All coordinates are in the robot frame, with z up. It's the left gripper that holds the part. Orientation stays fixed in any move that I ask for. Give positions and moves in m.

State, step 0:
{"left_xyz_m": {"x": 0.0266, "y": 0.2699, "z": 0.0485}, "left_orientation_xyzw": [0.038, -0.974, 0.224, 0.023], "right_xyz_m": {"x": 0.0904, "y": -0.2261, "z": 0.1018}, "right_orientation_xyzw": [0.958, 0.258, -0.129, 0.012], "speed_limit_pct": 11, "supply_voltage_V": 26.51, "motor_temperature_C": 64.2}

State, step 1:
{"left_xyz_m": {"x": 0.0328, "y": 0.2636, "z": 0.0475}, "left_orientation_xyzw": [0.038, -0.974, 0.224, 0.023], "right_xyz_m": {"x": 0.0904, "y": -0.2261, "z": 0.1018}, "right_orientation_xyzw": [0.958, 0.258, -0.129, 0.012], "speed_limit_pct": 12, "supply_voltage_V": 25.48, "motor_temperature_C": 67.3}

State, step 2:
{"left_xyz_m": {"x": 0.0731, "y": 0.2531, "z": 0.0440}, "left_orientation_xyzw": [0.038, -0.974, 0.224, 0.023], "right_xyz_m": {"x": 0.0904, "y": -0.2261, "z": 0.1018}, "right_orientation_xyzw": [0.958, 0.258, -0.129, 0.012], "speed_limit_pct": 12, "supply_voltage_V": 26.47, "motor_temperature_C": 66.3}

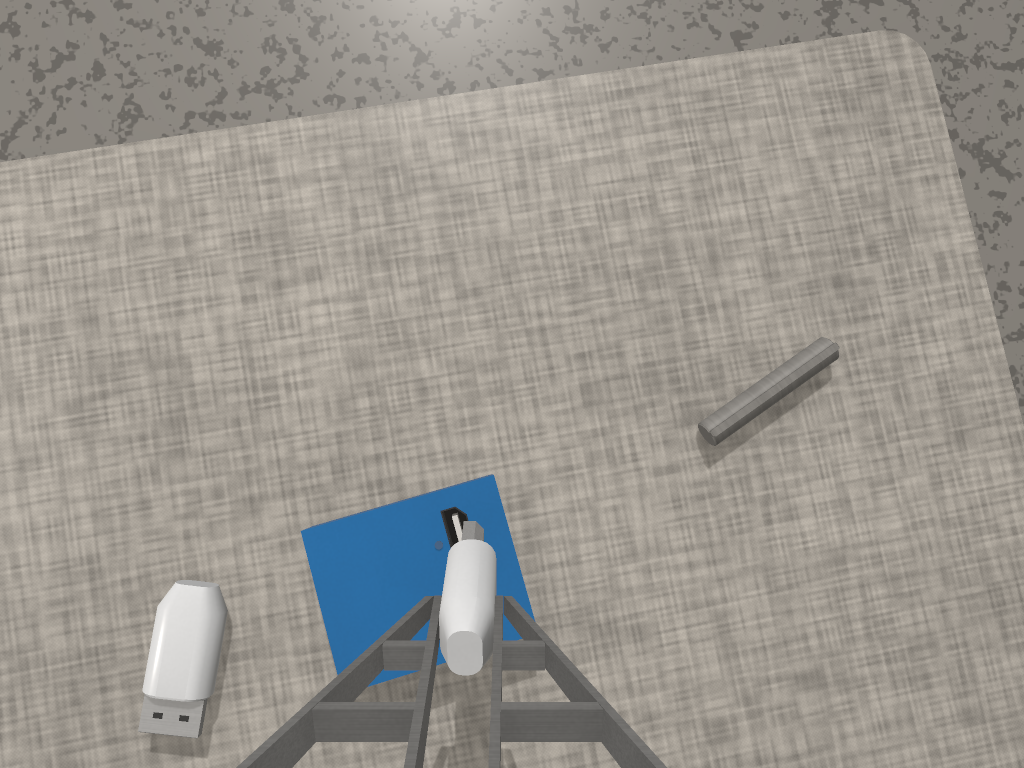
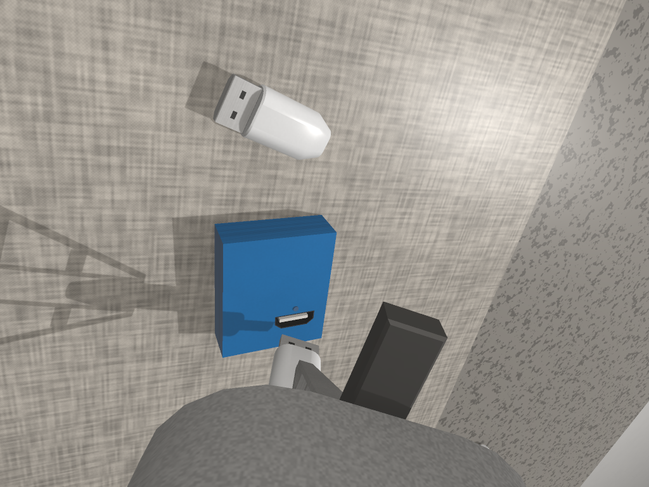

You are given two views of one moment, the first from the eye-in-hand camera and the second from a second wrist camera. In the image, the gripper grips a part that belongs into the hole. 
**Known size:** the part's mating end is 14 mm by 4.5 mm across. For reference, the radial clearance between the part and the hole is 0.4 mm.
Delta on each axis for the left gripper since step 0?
{"x": 0.0465, "y": -0.0168, "z": -0.0045}

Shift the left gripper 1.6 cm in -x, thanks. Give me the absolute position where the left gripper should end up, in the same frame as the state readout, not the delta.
{"x": 0.0571, "y": 0.2531, "z": 0.0440}
